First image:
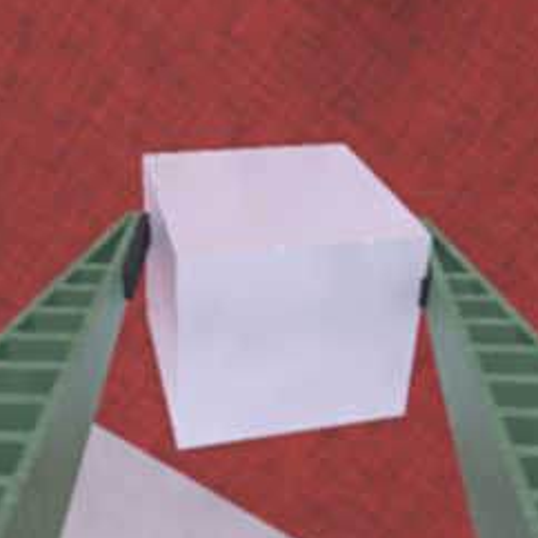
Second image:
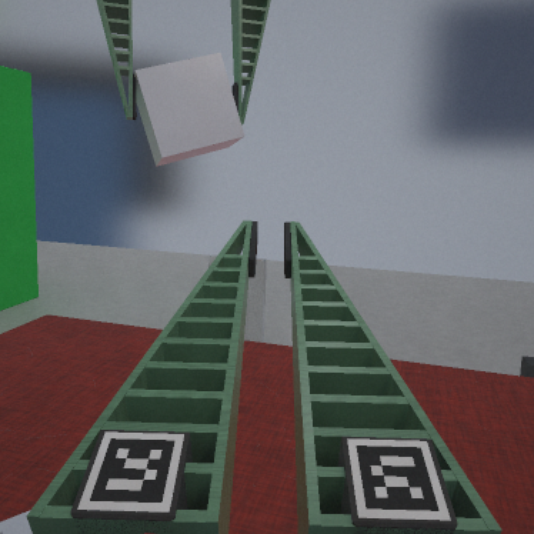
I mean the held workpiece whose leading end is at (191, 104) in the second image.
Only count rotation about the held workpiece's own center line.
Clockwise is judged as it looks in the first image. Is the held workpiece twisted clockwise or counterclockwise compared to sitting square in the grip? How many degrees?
16 degrees counterclockwise
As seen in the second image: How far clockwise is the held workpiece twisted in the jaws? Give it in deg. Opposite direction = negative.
-16
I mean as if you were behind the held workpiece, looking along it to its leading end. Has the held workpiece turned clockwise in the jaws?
yes
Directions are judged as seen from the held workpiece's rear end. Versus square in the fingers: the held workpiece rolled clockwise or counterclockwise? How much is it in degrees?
16 degrees clockwise
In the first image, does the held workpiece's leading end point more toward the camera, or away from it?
toward
